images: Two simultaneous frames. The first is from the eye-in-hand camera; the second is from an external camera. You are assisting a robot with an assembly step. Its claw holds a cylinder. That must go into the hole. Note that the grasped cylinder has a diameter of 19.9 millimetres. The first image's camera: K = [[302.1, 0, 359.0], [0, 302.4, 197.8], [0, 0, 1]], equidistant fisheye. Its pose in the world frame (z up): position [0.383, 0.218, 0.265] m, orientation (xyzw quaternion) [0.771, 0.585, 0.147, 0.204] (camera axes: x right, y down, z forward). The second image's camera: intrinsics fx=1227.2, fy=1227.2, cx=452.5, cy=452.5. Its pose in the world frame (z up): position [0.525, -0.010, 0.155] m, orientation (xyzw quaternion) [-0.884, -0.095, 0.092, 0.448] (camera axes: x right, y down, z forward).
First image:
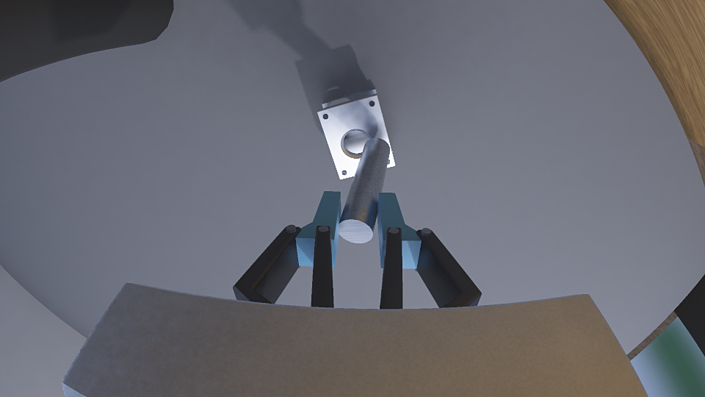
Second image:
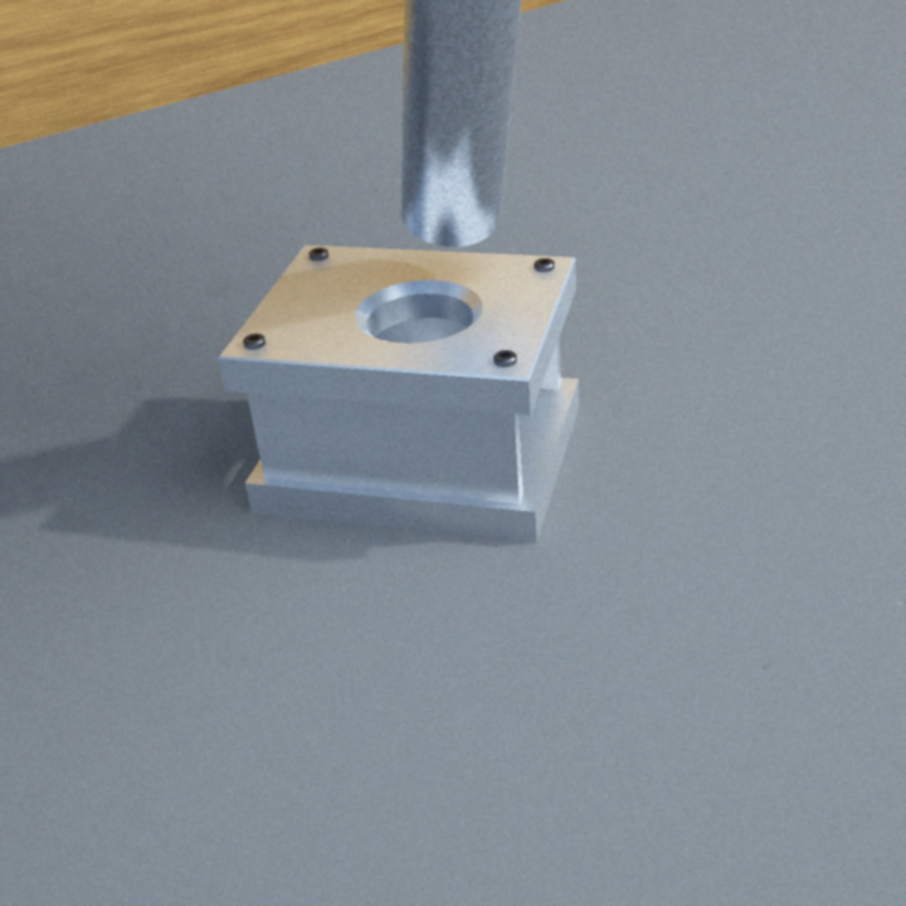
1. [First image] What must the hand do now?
Tilt the cylinder's back end 11° right and 14° closer to the camera, pivoting on its tip. Shift the cylinder 16 mm left. Then push it straight in.
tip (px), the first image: (377, 149)
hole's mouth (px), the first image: (356, 144)
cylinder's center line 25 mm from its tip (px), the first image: (371, 169)
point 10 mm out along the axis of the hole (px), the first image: (356, 148)
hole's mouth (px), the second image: (418, 310)
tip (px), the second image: (450, 212)
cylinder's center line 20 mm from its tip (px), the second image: (455, 130)
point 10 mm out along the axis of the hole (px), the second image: (414, 264)
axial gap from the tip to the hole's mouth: 14 mm
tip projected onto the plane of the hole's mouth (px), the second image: (456, 274)
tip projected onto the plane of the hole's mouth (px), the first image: (376, 143)
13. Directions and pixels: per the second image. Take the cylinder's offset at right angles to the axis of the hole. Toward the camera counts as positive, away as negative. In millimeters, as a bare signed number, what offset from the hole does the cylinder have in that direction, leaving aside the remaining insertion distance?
-14
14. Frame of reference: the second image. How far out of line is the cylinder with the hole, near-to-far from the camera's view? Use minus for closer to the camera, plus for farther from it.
+14 mm
